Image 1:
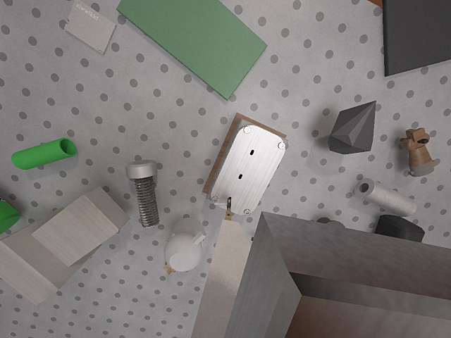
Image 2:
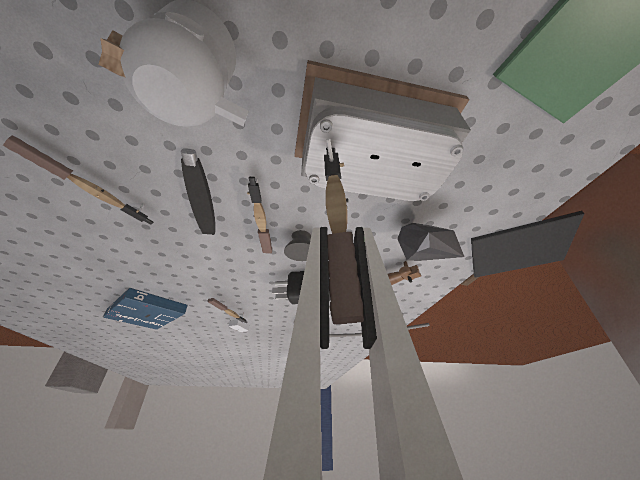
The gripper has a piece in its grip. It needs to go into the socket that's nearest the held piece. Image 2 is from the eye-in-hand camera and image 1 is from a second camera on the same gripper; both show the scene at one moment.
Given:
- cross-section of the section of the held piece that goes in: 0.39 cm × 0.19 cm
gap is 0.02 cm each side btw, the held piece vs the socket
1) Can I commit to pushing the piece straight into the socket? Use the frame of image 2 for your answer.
Not yet. Tilt the piece's tail end 4° to the far side, pivoting on its leading end. Turn it 21° clockwise, as seen from its tail end. Then guide it straight in.
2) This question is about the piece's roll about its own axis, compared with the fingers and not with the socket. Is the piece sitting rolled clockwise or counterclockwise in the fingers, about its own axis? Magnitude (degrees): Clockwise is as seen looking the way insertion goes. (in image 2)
Can't tell exactly from this view: probably between 1° counterclockwise and 32° counterclockwise. I'd look again from closer, or from another side.
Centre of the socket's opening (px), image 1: (229, 199)
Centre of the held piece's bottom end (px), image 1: (229, 199)
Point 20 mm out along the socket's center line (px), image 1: (230, 211)
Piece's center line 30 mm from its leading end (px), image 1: (228, 217)
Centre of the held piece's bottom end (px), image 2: (330, 149)
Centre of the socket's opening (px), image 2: (330, 149)
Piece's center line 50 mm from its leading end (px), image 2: (339, 234)
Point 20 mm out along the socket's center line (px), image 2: (332, 179)
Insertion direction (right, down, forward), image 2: [0.00, -0.80, 0.60]
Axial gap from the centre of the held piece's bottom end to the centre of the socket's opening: 0.4 mm
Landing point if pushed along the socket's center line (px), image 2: (330, 149)
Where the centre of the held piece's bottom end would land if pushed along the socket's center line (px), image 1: (229, 199)
